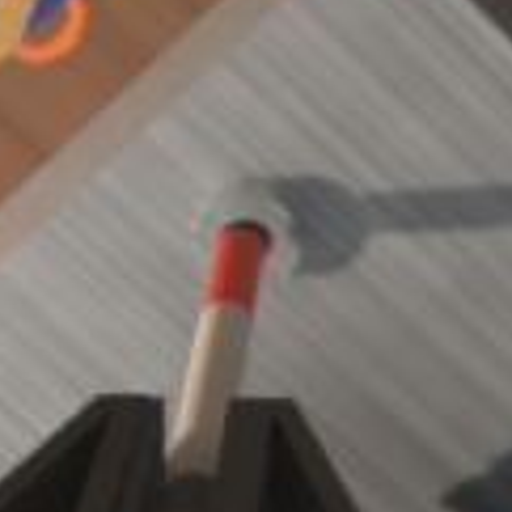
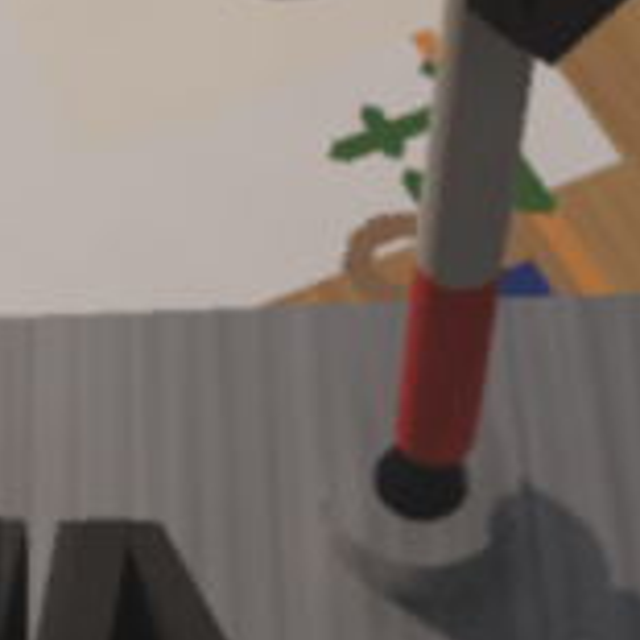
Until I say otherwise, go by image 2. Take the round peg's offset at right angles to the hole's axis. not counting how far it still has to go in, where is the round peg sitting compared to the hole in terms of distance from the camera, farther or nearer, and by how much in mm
farther, 1 mm
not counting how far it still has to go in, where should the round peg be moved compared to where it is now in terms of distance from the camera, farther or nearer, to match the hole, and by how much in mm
nearer, 1 mm
